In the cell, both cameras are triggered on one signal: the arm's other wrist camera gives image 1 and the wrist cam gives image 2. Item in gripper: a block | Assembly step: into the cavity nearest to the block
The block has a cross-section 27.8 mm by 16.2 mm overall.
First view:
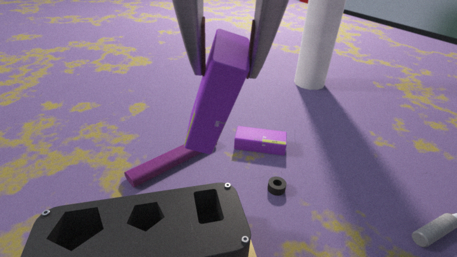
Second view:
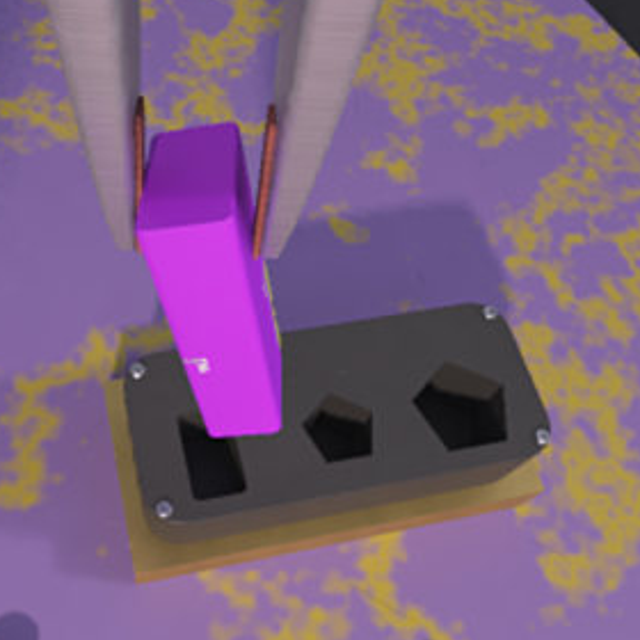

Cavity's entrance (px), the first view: (208, 205)
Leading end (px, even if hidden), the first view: (200, 133)
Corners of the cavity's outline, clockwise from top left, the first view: (193, 191), (215, 188), (224, 219), (199, 224)
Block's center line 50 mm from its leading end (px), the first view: (226, 64)
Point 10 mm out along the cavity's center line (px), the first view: (208, 195)
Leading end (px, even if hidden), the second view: (245, 385)
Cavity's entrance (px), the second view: (211, 452)
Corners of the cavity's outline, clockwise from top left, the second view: (175, 414), (228, 405), (249, 491), (193, 502)
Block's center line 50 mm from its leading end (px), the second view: (199, 213)
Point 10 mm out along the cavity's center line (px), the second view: (213, 441)
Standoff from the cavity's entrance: 57.8 mm
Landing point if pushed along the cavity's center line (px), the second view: (224, 464)
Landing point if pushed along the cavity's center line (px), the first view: (202, 200)

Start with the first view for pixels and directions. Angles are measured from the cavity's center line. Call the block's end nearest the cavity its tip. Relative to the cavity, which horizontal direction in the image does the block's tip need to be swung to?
Right

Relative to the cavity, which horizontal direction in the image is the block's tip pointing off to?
Left

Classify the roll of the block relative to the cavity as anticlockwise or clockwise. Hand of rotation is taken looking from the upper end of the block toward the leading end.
Clockwise

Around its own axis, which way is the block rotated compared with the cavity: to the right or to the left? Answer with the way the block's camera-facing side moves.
Left

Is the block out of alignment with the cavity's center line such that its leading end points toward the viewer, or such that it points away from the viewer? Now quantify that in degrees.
Away, 14.4°

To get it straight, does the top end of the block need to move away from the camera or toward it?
Away

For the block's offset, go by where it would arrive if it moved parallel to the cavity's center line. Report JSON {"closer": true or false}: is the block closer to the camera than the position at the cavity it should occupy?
{"closer": false}

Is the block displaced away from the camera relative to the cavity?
Yes
